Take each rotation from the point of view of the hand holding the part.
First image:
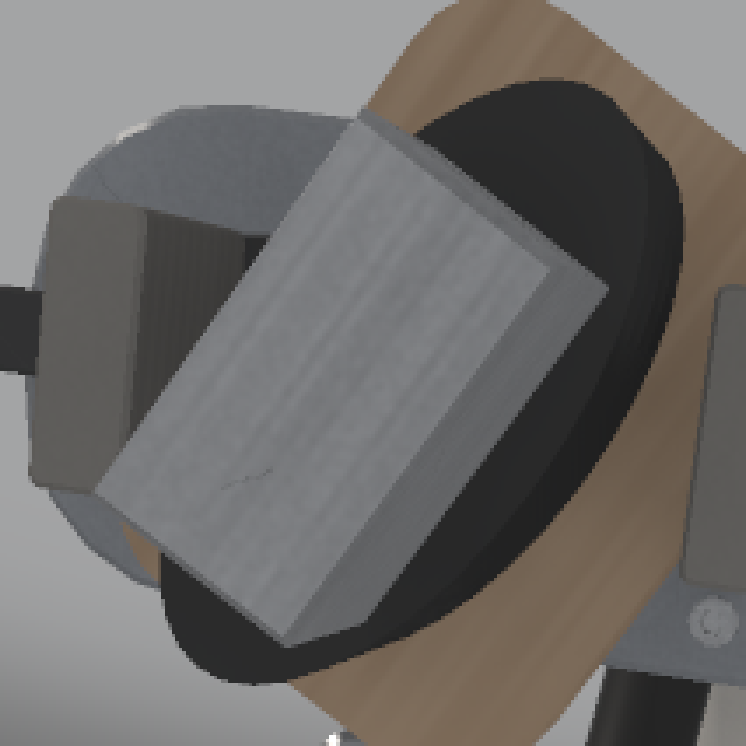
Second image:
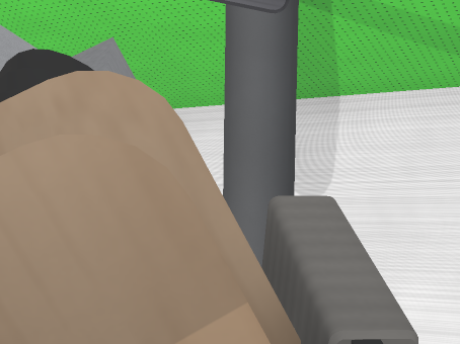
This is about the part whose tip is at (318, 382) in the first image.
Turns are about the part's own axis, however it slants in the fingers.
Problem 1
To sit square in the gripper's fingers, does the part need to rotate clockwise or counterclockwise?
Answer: Clockwise

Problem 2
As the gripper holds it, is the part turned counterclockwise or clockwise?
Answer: Counterclockwise
